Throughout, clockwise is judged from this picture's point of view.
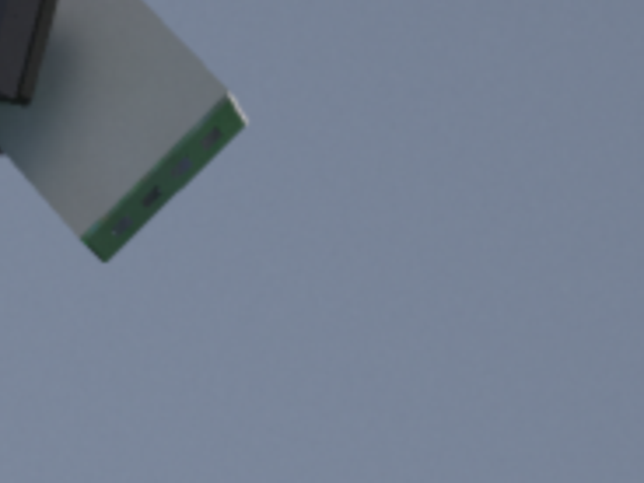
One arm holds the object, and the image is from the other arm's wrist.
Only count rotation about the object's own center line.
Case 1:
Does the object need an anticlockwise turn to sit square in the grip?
yes
